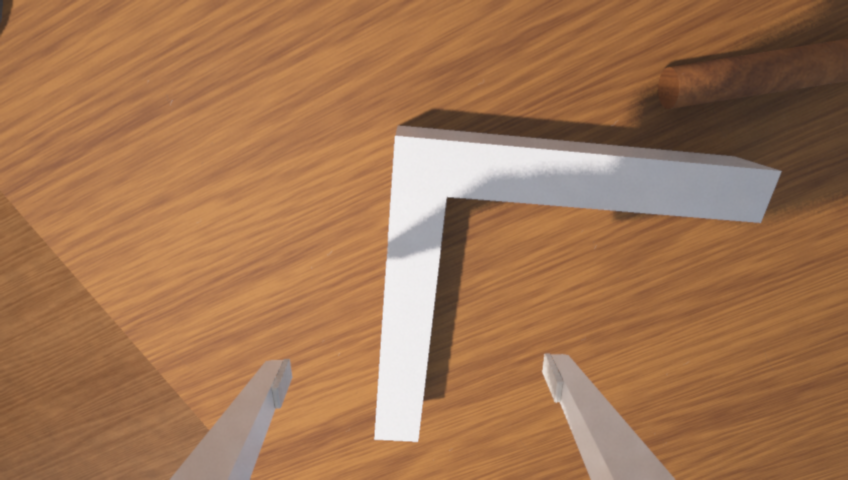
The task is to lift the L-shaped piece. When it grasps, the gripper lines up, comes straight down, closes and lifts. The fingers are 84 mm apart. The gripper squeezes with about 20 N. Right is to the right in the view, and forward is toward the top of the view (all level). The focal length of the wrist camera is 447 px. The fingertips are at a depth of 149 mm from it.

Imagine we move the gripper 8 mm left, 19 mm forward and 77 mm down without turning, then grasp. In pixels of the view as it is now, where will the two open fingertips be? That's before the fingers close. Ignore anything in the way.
(311, 230) and (487, 227)

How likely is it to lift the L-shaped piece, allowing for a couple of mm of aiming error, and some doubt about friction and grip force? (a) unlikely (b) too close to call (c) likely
c

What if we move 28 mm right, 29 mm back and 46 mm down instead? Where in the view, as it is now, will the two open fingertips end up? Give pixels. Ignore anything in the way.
(386, 353) and (570, 349)

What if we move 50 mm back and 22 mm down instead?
(317, 430) and (517, 426)

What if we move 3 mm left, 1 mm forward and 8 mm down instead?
(288, 351) and (528, 346)

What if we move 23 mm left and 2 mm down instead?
(223, 364) and (473, 359)

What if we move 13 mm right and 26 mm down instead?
(341, 324) and (558, 320)

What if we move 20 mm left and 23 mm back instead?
(240, 422) and (479, 416)

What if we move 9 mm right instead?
(318, 367) and (569, 361)
